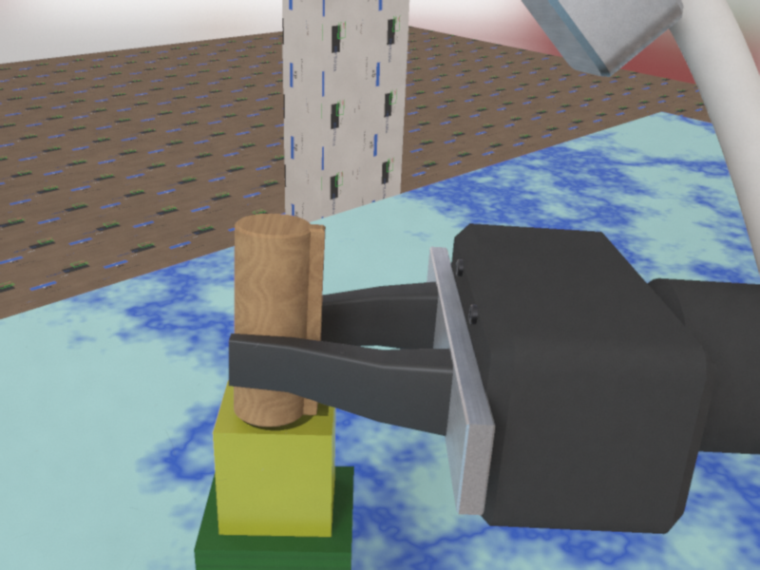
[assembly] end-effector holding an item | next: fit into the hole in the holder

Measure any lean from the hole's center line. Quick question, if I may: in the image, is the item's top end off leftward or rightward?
It is off 2° rightward.
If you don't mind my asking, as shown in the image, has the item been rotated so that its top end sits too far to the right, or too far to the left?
Its top end sits 2° too far to the right.
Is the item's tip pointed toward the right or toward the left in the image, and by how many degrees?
Toward the left, 2°
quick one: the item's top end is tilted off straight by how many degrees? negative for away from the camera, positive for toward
-5°
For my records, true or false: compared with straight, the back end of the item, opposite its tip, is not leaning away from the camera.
False
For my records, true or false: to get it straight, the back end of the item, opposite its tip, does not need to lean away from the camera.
True
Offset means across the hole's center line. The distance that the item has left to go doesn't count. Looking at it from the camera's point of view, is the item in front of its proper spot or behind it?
front
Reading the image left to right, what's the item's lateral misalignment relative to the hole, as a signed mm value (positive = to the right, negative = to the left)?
-2 mm
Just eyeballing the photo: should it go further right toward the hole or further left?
It should go further right.
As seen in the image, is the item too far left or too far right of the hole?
Too far left
